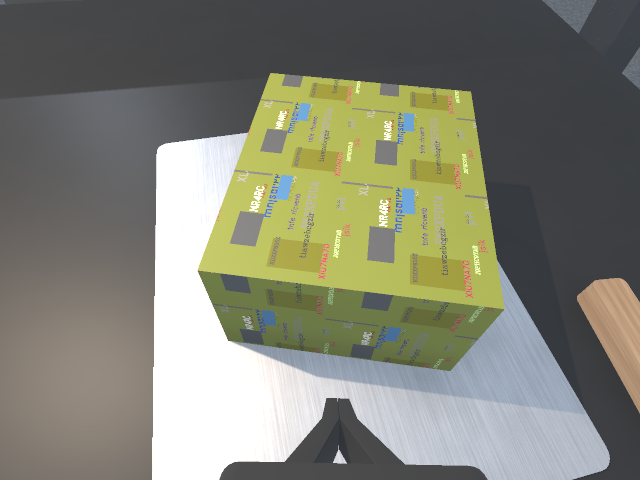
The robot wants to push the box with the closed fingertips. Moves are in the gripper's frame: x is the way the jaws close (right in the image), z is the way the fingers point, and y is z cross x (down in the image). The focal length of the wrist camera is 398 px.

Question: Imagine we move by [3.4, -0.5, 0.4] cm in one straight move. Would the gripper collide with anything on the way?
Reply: No

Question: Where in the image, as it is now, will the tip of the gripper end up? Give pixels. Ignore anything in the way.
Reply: [416, 399]

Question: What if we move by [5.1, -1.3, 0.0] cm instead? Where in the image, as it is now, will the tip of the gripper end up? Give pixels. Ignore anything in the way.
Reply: [459, 386]

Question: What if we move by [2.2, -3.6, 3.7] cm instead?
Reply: [378, 307]

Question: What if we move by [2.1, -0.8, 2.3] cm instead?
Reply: [380, 371]

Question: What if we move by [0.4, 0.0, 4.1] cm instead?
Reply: [340, 371]

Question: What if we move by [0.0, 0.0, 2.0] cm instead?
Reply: [335, 390]

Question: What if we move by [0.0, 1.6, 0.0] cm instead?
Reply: [336, 449]

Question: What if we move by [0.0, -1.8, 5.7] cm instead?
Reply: [333, 328]
